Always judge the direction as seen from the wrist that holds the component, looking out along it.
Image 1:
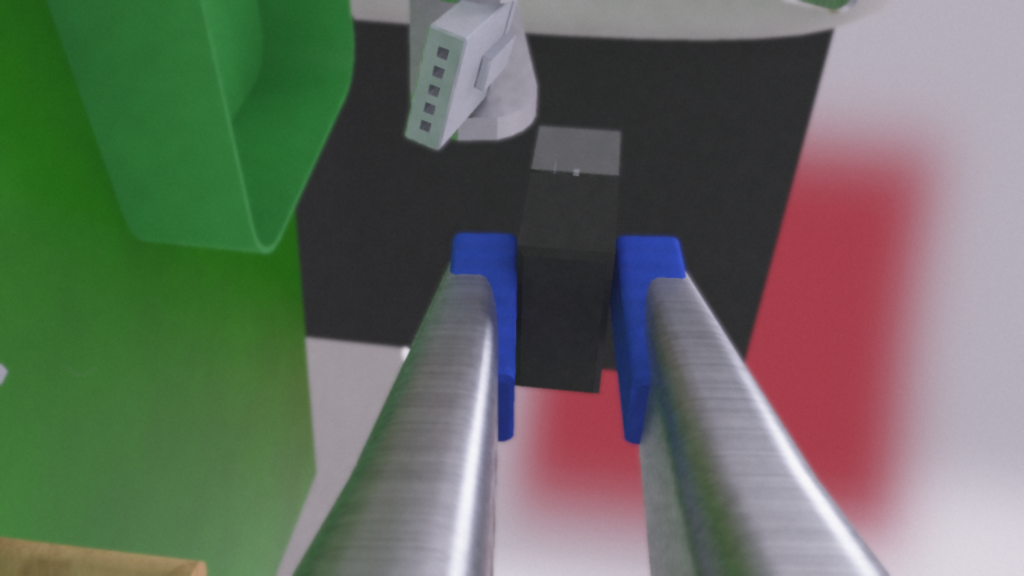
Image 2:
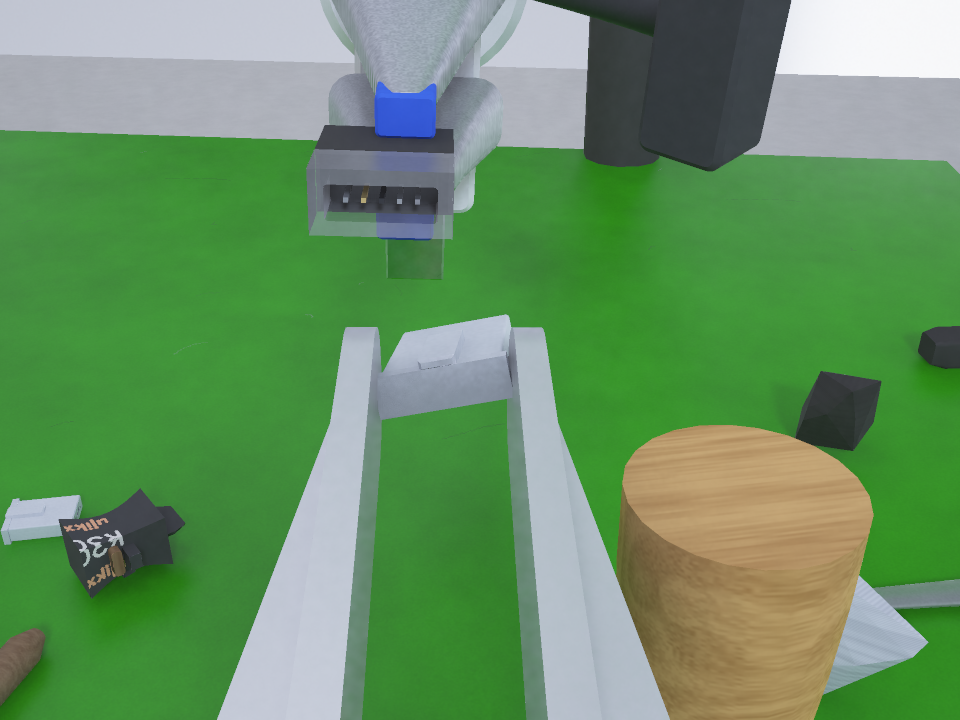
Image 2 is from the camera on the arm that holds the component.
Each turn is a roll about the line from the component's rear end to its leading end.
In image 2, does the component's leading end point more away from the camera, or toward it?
Away
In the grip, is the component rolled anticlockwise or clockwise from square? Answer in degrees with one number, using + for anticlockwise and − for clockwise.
12
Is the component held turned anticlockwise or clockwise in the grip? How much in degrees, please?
Anticlockwise, 12 degrees
